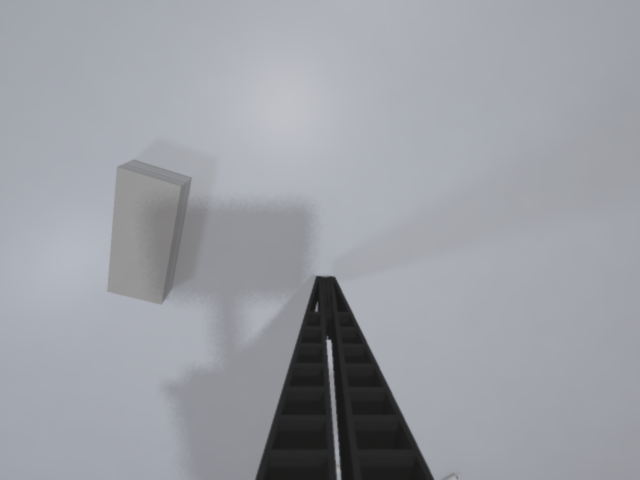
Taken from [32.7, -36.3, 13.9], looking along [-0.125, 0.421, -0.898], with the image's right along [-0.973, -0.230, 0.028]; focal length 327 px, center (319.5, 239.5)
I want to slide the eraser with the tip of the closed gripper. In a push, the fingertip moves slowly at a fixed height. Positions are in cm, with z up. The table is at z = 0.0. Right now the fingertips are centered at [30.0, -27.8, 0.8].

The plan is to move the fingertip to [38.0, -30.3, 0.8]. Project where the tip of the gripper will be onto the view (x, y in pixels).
[153, 204]

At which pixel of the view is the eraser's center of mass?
[148, 236]

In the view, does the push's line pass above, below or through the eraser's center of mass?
Above it

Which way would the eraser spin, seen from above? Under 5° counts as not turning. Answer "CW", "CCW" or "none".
CCW
